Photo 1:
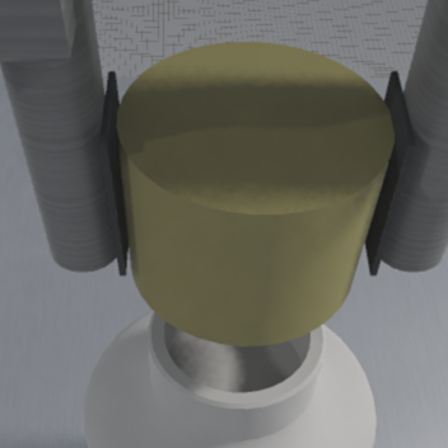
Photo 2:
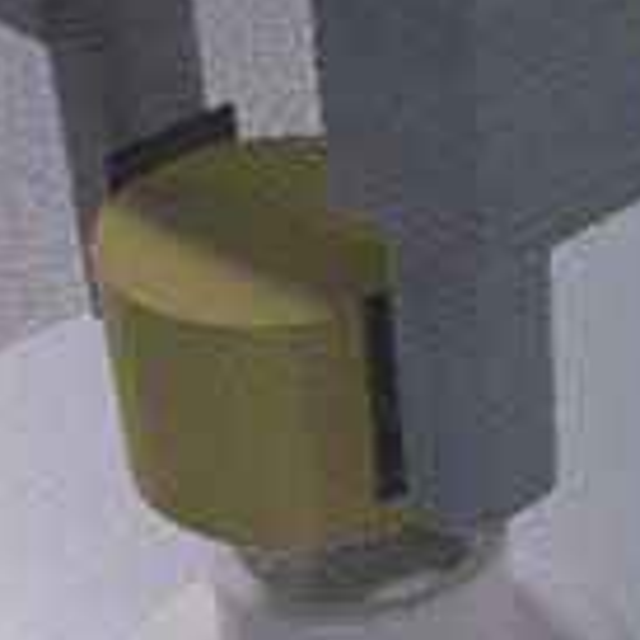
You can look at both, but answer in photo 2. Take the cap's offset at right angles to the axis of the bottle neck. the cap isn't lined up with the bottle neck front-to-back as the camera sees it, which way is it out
forward, toward the camera
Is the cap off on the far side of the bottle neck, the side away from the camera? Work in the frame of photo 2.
No
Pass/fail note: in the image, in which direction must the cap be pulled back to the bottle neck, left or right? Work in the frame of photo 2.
Right
